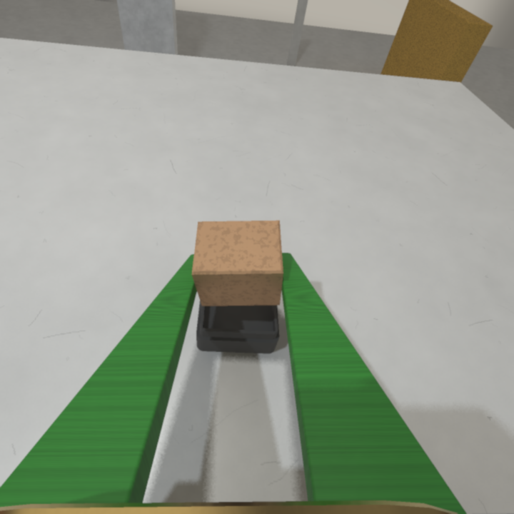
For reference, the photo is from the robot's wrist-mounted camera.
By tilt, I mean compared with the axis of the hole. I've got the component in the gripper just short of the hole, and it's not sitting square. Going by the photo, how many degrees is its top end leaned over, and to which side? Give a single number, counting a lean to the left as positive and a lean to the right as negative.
7°
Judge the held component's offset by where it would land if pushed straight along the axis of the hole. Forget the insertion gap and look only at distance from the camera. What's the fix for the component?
Move it toward the camera.
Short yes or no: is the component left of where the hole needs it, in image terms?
Yes
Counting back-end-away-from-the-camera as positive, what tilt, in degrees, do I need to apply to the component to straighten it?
7 degrees
